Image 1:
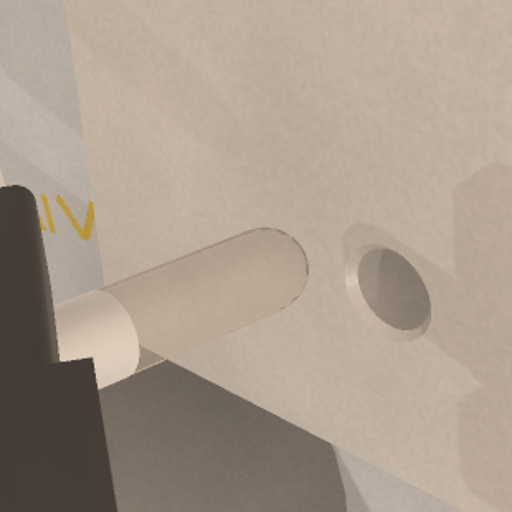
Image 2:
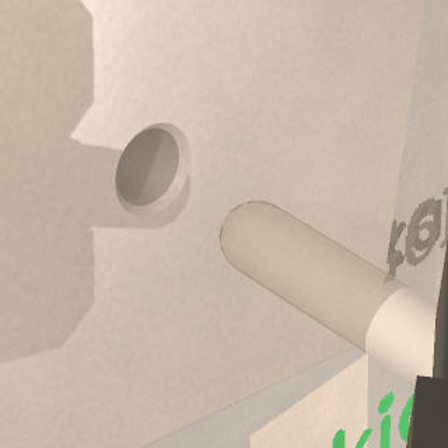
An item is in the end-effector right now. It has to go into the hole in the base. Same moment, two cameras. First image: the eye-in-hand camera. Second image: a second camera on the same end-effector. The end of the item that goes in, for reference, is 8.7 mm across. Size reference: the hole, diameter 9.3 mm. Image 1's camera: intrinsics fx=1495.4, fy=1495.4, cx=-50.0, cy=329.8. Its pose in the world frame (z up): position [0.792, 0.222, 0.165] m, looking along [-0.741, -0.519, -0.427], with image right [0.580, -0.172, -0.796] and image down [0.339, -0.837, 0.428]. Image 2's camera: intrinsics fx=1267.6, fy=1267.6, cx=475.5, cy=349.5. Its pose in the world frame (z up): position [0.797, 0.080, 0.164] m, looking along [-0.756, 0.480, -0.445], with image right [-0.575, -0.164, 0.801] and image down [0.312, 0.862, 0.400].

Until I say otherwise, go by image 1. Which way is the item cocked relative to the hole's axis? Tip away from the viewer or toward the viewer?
away
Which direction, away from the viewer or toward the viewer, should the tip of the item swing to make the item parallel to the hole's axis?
toward
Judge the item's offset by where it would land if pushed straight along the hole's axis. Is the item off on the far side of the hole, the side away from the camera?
Yes
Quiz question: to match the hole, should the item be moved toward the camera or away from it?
Toward it
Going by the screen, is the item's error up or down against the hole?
The error is up on the screen.
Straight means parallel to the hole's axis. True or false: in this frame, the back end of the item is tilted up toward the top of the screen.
True
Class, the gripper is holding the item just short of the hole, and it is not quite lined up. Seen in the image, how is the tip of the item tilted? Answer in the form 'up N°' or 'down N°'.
down 6.1°
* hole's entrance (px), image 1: (387, 293)
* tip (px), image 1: (294, 258)
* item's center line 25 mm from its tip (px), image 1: (103, 336)
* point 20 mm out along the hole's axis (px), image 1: (248, 379)
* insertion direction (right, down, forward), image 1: [0.80, -0.43, 0.43]
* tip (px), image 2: (231, 221)
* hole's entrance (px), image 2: (153, 170)
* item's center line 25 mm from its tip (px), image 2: (395, 325)
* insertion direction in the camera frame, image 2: [-0.80, -0.40, 0.44]
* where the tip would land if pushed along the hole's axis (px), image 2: (190, 201)
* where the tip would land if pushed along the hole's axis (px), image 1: (340, 231)
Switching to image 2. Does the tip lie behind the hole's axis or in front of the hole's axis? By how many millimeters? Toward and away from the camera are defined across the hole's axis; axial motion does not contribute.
behind, 7.9 mm
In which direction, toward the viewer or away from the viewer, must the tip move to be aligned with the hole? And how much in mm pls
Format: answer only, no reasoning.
toward, 7.9 mm
